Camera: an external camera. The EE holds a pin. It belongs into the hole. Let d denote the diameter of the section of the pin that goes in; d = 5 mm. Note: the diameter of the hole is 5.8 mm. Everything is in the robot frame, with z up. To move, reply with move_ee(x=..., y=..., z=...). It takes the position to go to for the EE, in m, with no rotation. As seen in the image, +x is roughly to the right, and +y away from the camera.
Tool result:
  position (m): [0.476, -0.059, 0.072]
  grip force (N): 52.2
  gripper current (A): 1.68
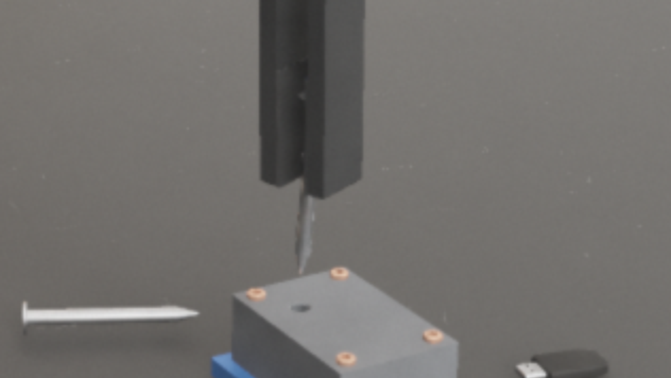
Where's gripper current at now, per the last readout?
1.68 A
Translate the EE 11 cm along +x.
move_ee(x=0.586, y=-0.059, z=0.072)
